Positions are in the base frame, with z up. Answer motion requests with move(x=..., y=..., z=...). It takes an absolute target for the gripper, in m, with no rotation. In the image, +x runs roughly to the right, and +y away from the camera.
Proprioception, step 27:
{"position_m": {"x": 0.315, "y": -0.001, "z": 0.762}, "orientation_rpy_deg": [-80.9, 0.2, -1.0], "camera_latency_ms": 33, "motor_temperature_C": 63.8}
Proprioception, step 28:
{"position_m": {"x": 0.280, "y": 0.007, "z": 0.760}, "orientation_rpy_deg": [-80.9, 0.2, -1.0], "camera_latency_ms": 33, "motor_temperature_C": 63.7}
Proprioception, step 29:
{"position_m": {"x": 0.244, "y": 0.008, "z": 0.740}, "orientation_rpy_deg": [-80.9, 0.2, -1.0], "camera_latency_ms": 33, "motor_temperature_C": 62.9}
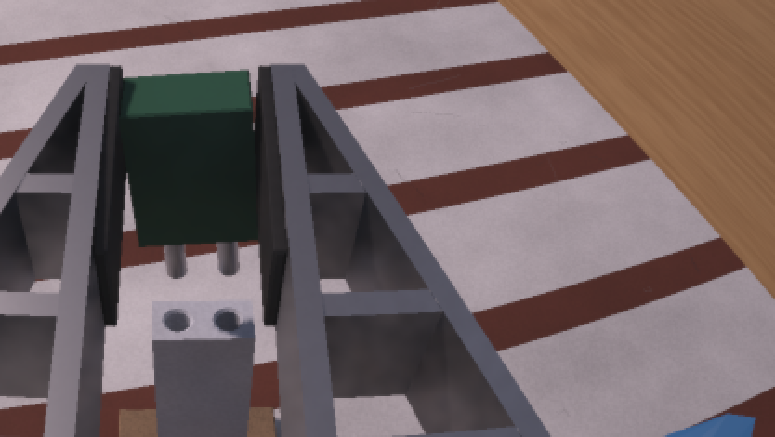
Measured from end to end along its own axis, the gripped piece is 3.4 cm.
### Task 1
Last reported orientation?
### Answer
[-80.9, 0.2, -1.0]
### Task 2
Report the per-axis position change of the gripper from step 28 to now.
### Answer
{"x": -0.036, "y": 0.001, "z": -0.020}
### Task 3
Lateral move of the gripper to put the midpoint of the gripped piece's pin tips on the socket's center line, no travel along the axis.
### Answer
move(x=0.244, y=0.006, z=0.740)
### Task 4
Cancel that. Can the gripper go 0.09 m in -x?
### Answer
move(x=0.154, y=0.008, z=0.740)
